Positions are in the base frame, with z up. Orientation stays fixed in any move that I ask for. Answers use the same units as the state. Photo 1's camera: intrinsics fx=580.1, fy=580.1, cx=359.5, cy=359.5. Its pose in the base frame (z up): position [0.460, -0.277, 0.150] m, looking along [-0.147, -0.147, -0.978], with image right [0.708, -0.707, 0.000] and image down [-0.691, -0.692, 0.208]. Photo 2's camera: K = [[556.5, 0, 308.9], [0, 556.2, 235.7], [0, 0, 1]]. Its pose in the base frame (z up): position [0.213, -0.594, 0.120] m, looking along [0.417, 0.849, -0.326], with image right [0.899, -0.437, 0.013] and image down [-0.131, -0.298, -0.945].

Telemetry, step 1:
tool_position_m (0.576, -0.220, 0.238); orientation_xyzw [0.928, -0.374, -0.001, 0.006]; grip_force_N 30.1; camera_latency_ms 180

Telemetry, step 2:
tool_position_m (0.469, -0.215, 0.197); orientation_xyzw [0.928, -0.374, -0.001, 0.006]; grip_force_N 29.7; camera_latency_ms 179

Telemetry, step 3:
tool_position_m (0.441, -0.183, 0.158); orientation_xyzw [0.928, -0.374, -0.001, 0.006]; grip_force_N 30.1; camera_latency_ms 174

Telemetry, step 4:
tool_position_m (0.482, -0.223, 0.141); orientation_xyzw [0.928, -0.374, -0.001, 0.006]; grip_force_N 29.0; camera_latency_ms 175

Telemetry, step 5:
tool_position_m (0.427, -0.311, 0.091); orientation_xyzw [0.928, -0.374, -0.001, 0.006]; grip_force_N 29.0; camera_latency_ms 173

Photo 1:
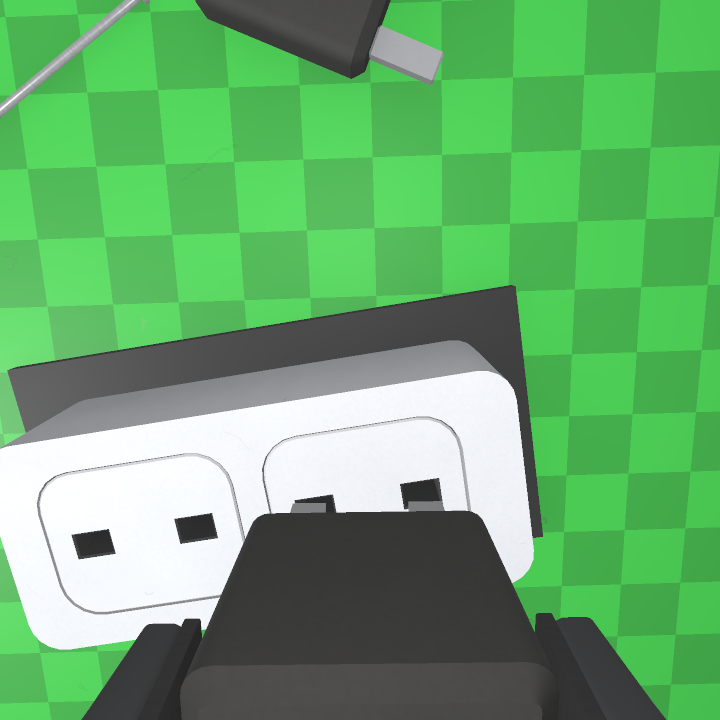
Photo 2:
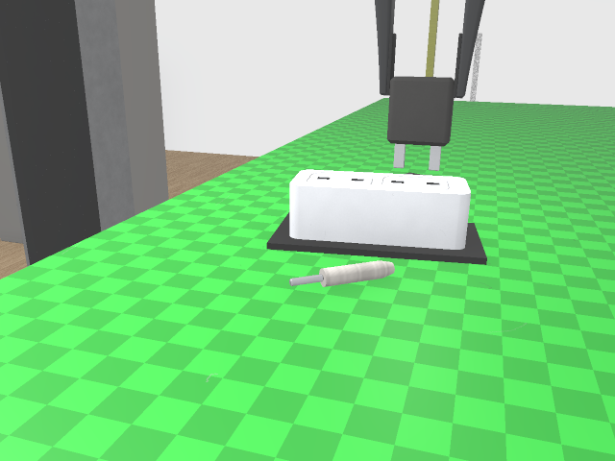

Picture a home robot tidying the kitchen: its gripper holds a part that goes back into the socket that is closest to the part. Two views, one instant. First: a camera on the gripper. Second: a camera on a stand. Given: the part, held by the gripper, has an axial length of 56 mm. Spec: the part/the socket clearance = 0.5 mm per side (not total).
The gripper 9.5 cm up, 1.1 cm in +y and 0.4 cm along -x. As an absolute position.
(0.423, -0.300, 0.186)
